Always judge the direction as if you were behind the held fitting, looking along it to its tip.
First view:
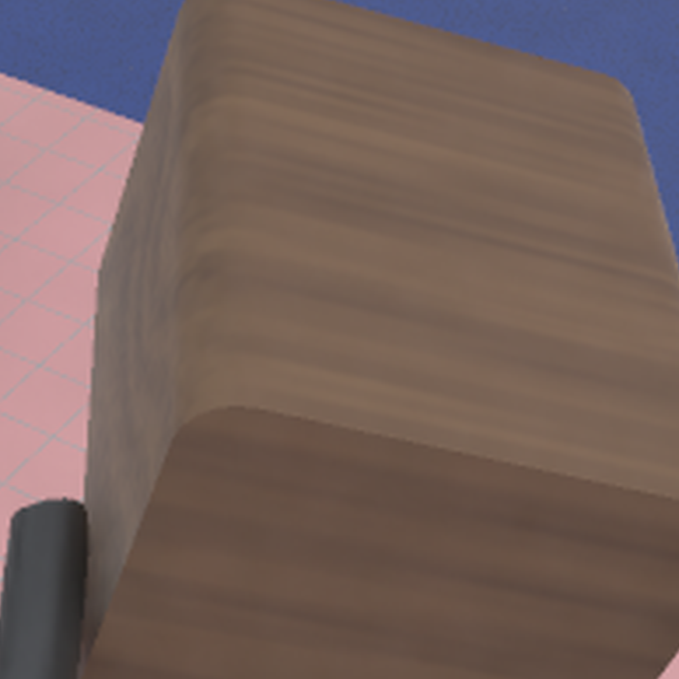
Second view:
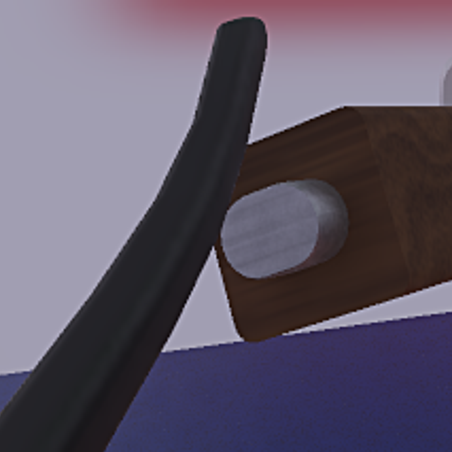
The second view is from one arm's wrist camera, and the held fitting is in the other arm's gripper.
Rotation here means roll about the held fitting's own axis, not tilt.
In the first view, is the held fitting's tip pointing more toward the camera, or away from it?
Away
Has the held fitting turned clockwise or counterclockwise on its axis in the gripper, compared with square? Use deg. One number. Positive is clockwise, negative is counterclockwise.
19
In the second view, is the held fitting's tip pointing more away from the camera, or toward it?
Toward
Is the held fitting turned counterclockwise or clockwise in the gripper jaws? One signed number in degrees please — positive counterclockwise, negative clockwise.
-19
